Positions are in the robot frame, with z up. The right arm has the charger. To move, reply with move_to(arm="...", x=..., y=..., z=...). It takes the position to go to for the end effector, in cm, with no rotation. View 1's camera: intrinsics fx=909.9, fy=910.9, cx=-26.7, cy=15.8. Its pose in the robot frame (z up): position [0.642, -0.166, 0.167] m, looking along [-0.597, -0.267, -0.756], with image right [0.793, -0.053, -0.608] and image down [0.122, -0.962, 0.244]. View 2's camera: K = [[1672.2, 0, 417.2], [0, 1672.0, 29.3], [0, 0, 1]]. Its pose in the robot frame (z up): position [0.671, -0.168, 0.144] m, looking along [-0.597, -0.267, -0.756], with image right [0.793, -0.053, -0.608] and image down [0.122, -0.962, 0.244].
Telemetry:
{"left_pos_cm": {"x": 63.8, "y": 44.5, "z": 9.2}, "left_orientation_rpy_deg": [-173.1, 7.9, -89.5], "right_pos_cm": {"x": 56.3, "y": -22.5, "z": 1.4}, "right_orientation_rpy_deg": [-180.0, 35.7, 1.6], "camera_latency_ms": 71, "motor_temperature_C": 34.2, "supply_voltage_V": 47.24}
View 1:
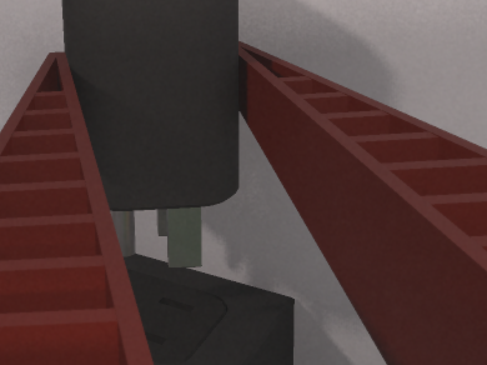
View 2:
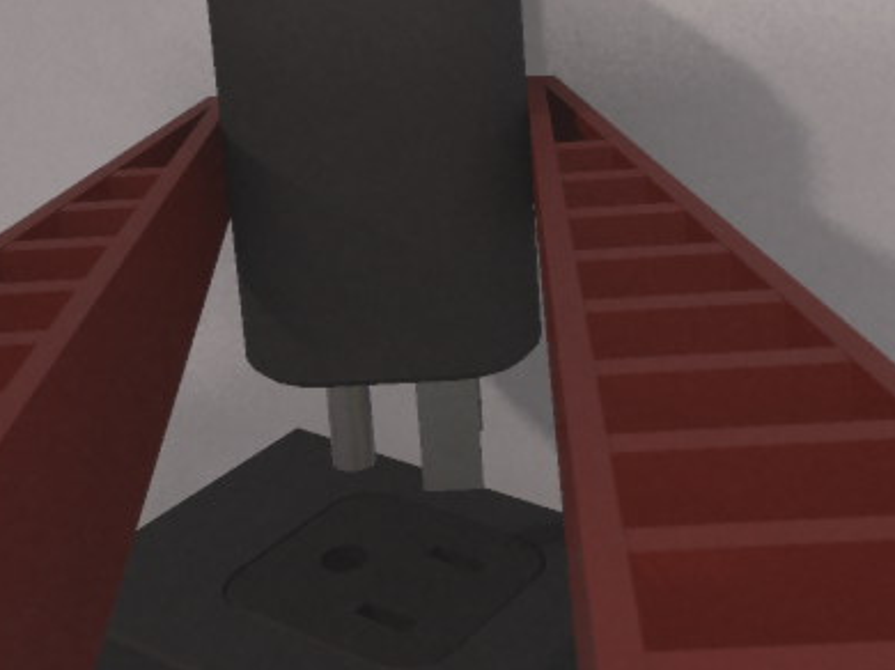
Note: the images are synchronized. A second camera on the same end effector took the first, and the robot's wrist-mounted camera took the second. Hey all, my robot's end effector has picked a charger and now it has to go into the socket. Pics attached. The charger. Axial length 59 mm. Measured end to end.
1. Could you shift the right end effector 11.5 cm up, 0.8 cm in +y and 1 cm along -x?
move_to(arm="right", x=55.3, y=-21.7, z=12.9)
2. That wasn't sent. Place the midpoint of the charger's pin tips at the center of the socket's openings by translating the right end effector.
move_to(arm="right", x=56.2, y=-23.7, z=1.8)
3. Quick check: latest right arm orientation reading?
[-180.0, 35.7, 1.6]
